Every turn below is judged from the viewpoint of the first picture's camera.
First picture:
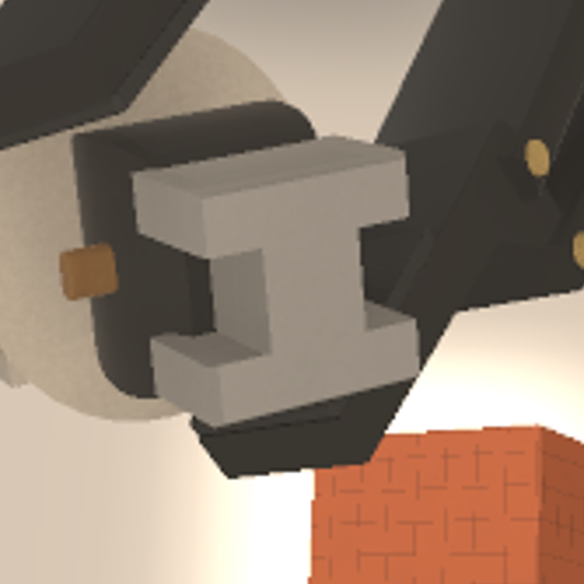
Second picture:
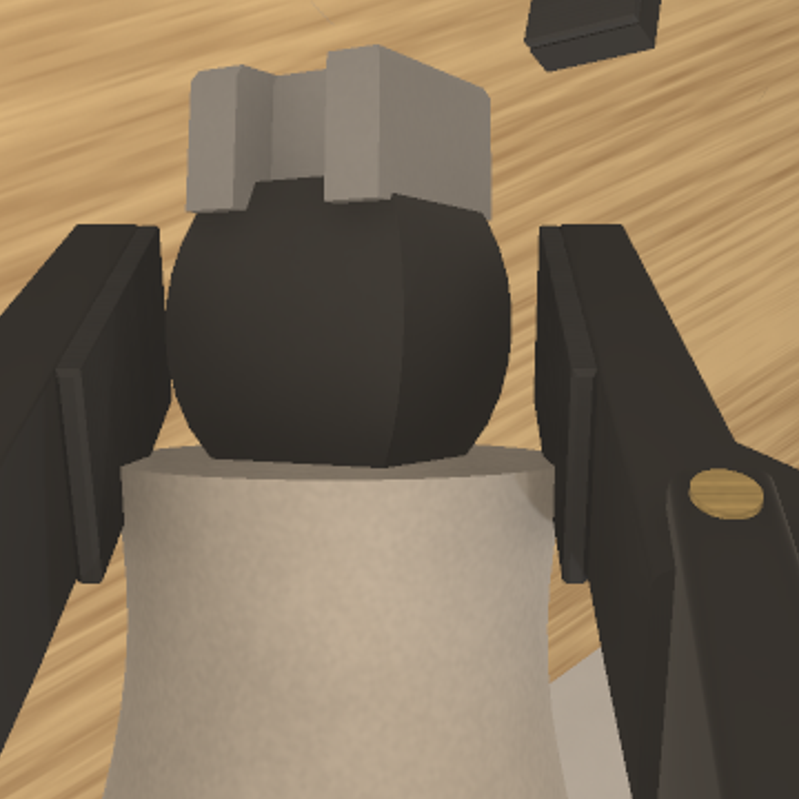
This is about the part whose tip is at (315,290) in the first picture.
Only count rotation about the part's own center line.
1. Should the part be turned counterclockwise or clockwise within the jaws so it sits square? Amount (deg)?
30° counterclockwise

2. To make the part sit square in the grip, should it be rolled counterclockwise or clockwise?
counterclockwise
